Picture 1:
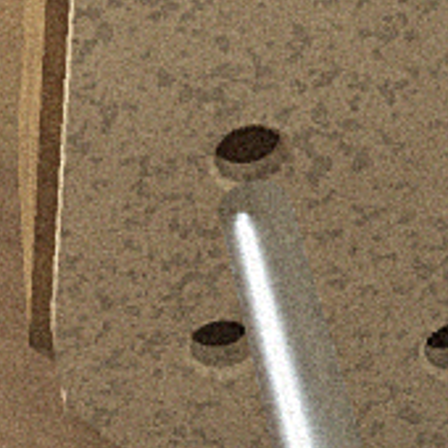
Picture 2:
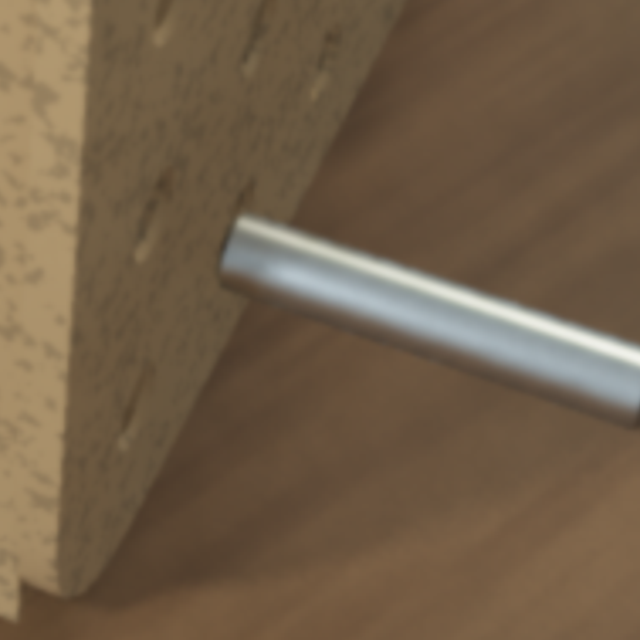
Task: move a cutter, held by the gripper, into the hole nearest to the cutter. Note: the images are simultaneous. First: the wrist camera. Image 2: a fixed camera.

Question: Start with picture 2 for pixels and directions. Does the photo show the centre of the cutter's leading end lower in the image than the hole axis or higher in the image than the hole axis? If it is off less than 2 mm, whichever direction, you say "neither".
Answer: neither
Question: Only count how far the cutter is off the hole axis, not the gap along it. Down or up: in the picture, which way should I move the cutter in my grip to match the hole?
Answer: up
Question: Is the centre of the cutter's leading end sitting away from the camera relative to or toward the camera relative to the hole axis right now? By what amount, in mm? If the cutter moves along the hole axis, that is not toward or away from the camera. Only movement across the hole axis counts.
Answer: 1 mm toward
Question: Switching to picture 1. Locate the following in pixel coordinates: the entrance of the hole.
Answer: (251, 160)
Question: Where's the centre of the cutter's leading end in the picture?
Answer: (253, 204)
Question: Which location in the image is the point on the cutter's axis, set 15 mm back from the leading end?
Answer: (285, 324)
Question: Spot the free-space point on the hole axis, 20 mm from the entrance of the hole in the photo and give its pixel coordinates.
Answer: (292, 311)
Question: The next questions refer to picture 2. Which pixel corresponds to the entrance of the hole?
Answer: (154, 214)
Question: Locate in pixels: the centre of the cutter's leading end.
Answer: (226, 247)
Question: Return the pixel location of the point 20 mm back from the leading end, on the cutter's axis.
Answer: (471, 331)
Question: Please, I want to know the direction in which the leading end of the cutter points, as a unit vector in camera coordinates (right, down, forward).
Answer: [-0.93, -0.29, 0.23]
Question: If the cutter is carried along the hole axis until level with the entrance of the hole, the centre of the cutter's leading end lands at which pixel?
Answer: (150, 221)
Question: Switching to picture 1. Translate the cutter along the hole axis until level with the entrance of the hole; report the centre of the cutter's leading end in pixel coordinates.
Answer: (242, 160)
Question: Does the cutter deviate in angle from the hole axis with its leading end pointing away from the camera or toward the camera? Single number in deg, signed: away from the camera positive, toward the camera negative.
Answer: 0
